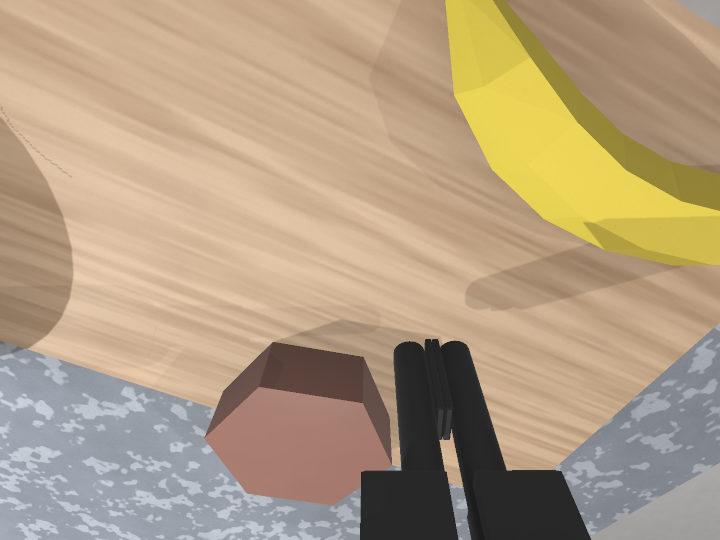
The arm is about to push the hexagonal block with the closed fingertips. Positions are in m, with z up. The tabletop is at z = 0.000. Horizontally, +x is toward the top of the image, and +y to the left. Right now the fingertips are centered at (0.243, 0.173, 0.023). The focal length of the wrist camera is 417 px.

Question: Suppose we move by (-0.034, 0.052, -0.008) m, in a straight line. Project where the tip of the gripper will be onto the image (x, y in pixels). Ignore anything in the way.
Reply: (303, 399)

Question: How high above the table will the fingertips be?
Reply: 0.015 m

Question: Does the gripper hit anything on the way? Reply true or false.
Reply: true
